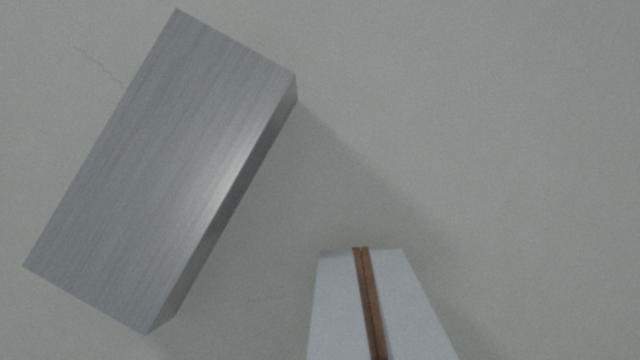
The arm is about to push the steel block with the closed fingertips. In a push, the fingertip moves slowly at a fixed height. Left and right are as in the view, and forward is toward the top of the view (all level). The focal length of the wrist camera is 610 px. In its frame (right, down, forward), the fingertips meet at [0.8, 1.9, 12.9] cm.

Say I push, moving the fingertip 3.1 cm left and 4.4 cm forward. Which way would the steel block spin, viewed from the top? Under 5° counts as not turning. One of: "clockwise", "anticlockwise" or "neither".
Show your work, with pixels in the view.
The push goes from [359, 272] to [215, 67].
In the view, it goes mostly up.
The center of mass is at [175, 174]. Projected to the push's height, it's at [182, 176].
The push's line passes right of the center of mass.
Pushing up, right of the center of mass, turns it counterclockwise.
Answer: anticlockwise

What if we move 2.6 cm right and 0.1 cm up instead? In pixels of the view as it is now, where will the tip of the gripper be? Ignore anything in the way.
[483, 272]
